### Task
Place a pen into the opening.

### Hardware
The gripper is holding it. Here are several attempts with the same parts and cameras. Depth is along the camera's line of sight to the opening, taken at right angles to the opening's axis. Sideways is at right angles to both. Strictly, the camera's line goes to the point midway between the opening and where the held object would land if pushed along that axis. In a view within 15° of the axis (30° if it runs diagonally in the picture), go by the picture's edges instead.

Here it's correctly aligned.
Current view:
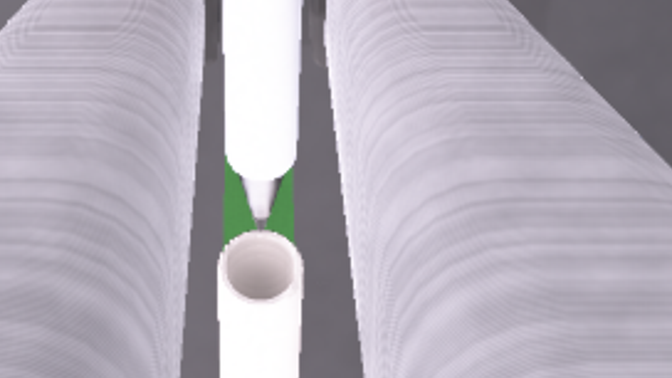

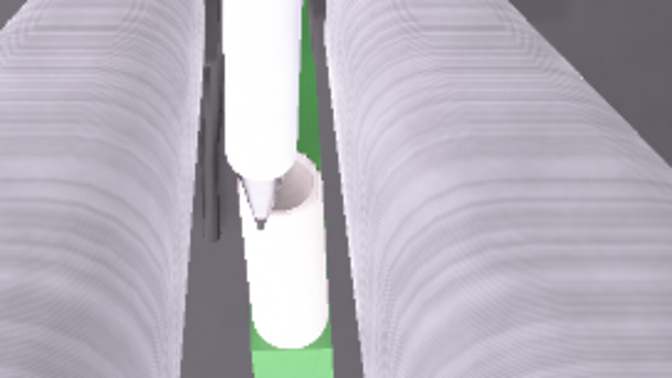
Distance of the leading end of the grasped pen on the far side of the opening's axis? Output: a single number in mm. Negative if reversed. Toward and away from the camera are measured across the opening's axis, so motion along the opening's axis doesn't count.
-9.6
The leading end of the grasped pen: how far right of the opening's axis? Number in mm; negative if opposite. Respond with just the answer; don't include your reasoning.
-3.4
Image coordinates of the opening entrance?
[279, 181]

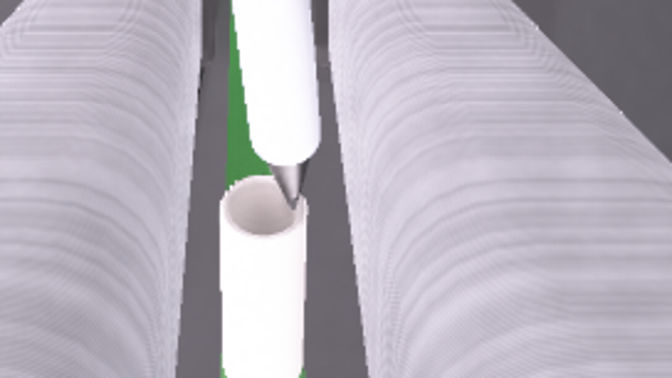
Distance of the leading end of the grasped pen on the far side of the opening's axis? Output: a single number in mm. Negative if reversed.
-0.1
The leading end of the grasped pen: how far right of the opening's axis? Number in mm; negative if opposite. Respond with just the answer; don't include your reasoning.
4.3
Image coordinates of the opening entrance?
[263, 206]

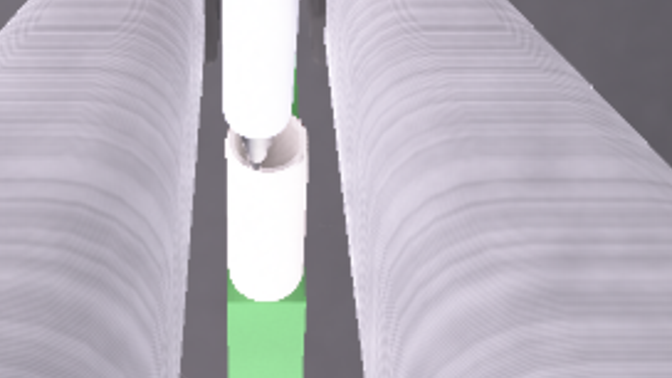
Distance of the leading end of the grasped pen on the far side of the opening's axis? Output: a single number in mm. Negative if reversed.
-5.3
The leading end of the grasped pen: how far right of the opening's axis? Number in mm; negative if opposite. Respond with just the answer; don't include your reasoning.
-1.7
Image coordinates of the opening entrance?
[267, 139]

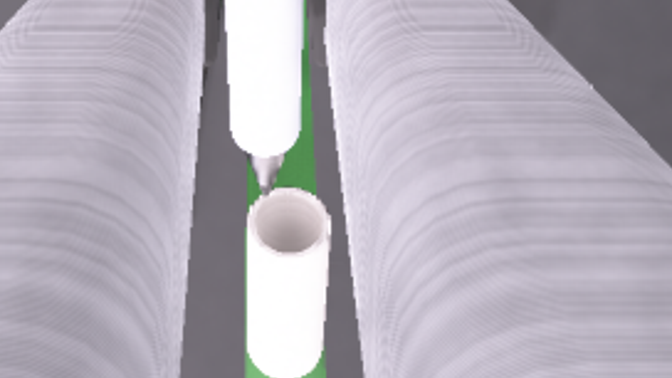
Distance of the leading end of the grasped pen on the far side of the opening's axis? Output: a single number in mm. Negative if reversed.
-0.3
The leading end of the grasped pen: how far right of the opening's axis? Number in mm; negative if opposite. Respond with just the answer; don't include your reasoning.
-3.5
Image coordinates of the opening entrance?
[288, 222]

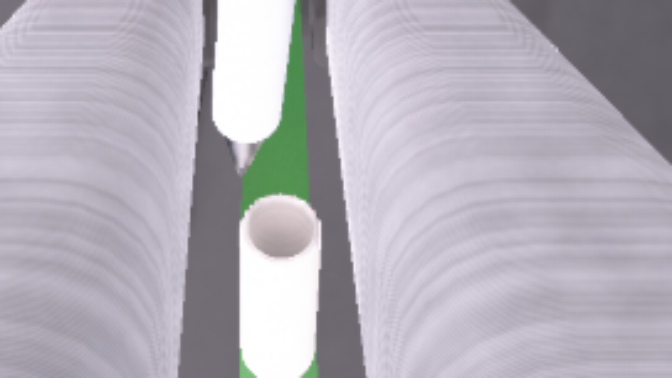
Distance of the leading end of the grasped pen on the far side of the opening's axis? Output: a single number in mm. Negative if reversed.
0.1
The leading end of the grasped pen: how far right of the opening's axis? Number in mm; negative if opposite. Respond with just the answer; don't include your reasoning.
-6.1
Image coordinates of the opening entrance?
[280, 227]

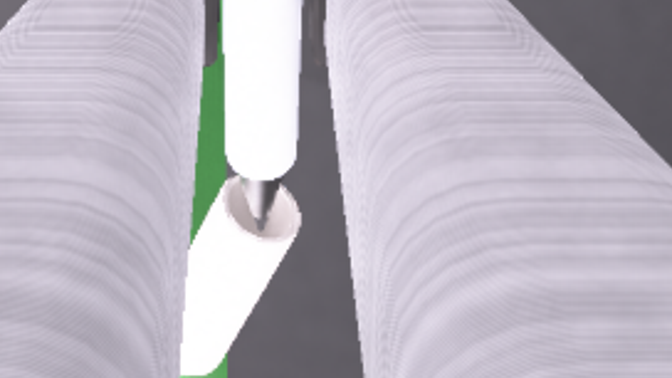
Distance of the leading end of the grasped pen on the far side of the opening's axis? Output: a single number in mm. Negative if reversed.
-4.4
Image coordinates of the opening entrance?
[260, 207]

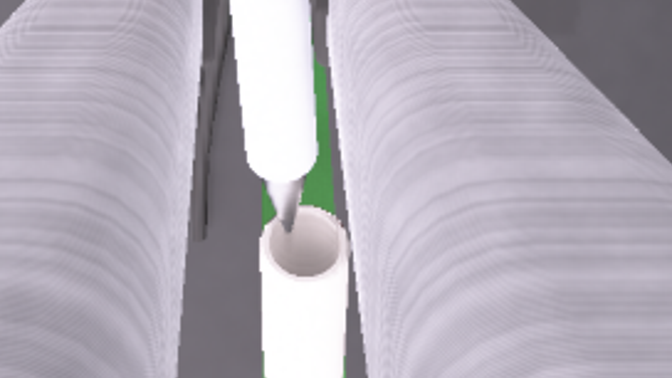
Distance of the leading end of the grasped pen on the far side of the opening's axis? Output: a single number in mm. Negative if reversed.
0.8
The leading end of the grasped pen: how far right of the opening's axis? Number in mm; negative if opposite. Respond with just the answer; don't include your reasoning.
-2.4
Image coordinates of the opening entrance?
[304, 243]
